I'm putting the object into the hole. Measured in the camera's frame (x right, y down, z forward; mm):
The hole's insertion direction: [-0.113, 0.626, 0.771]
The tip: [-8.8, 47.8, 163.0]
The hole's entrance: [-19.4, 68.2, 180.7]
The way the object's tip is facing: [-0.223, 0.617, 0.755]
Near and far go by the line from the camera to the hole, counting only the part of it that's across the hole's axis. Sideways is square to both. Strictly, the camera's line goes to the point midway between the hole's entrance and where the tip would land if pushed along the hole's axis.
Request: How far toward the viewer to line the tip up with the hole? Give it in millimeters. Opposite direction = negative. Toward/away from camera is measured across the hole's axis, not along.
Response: 5.2
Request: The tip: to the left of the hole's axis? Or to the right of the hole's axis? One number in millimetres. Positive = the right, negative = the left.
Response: 7.0
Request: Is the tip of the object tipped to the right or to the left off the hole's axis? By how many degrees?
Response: 6° left
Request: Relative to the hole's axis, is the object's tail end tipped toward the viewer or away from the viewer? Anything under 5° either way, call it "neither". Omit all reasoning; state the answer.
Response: neither
